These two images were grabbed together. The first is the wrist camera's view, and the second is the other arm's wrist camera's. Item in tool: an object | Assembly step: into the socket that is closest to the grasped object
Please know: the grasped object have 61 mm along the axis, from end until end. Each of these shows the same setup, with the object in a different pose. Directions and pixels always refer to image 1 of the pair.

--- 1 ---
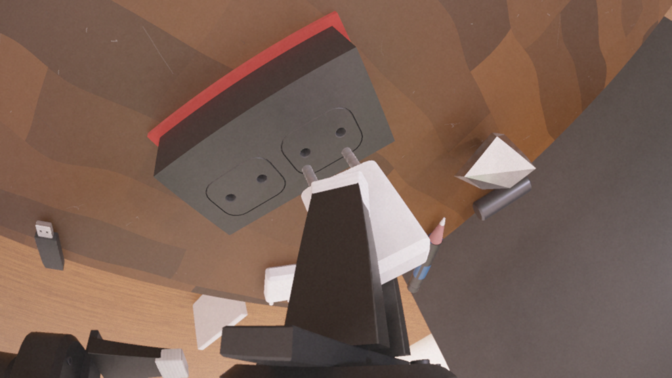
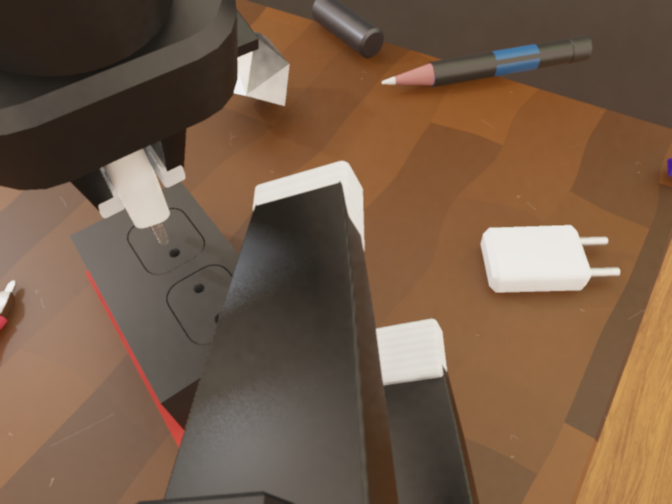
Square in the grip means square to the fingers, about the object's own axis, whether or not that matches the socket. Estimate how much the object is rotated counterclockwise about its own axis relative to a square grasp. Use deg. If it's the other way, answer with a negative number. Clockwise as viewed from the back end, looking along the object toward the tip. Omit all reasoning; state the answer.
-11
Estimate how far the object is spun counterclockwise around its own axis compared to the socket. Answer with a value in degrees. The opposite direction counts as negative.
-11
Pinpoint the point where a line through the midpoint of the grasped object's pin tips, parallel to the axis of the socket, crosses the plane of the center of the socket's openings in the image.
(319, 145)
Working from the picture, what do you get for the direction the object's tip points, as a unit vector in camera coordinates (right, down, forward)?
[-0.36, -0.67, 0.65]

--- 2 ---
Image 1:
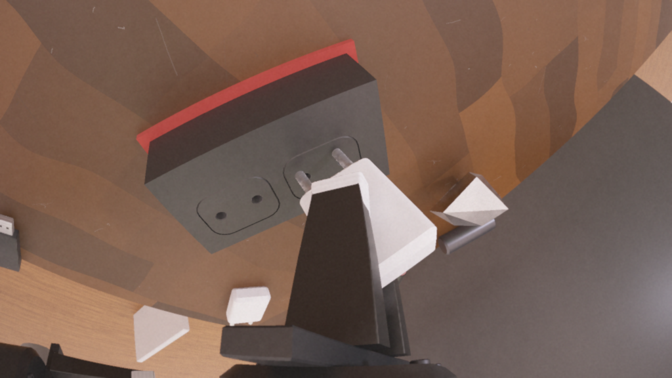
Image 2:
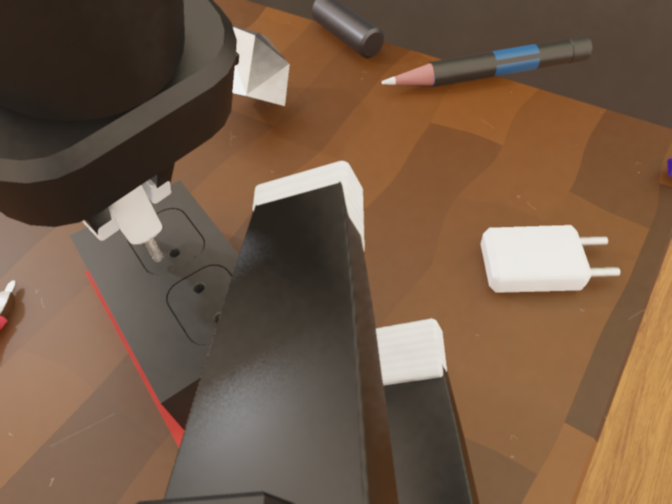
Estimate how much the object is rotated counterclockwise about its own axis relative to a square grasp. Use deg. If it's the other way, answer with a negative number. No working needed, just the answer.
-9
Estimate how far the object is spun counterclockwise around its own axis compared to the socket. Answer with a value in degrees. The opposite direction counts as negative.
2
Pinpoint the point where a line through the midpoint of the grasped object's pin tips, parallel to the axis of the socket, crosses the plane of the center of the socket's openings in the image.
(315, 160)
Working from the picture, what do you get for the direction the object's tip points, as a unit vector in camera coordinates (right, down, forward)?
[-0.50, -0.61, 0.62]
